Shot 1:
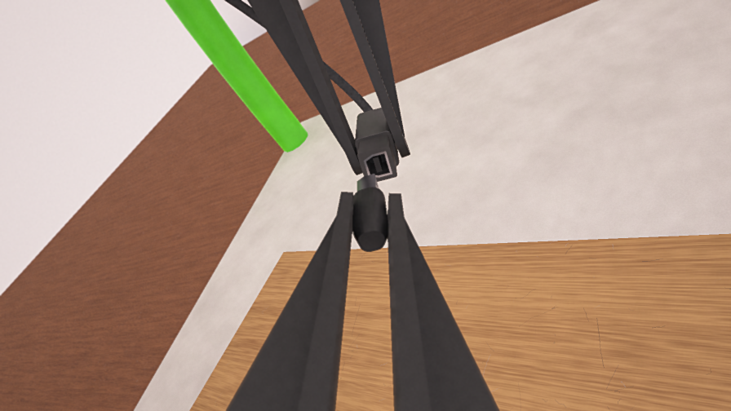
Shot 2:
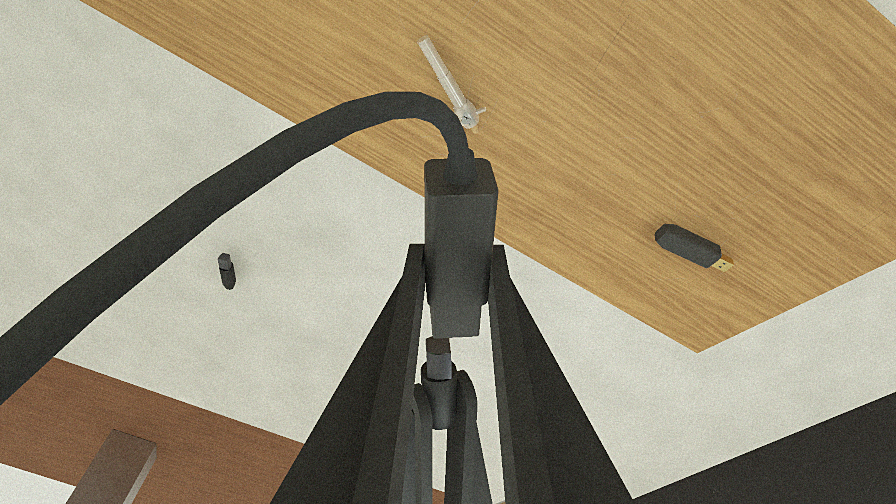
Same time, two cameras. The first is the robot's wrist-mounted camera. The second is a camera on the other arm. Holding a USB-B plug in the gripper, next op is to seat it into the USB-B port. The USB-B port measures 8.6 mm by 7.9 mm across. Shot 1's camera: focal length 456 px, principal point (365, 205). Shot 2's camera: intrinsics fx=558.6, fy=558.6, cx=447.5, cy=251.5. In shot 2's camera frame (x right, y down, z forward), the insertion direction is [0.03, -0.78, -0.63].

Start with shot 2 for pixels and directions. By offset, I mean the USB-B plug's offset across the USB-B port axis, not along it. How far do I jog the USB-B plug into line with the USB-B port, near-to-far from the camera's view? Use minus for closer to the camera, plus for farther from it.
-1.1 mm
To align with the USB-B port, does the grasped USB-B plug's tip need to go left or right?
right
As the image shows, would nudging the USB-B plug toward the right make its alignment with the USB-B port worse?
No
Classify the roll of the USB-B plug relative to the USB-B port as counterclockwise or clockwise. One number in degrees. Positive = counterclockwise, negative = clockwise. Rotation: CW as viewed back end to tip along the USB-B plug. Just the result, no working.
0
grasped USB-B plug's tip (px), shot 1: (368, 185)
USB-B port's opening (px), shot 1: (377, 165)
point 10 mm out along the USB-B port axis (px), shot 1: (377, 176)
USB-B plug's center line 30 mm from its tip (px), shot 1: (370, 225)
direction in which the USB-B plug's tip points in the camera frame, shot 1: [-0.02, -0.47, 0.88]
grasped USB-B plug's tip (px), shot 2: (437, 344)
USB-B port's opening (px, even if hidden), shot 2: (453, 319)
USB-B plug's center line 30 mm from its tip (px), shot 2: (439, 404)
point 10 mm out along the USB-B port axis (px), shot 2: (452, 343)
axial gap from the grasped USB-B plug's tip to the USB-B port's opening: 11.9 mm
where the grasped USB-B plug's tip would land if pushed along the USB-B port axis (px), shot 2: (438, 316)
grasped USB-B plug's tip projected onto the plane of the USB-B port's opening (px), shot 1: (368, 171)
